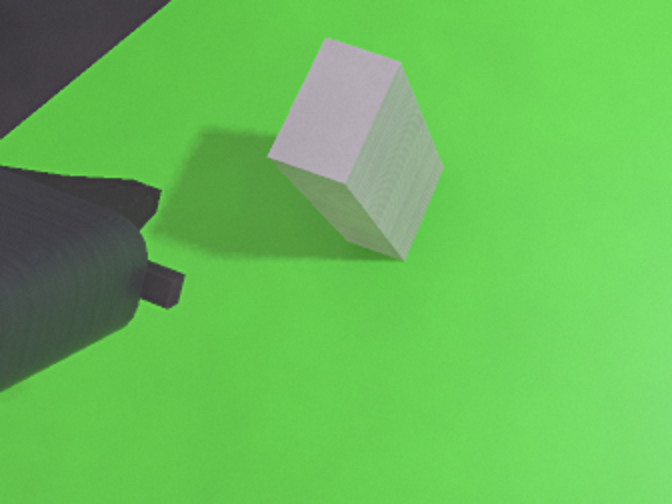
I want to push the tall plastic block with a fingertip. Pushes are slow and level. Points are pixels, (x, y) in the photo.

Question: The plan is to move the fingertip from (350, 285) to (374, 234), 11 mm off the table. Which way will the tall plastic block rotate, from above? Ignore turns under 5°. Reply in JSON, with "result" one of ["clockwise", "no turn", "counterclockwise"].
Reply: {"result": "no turn"}
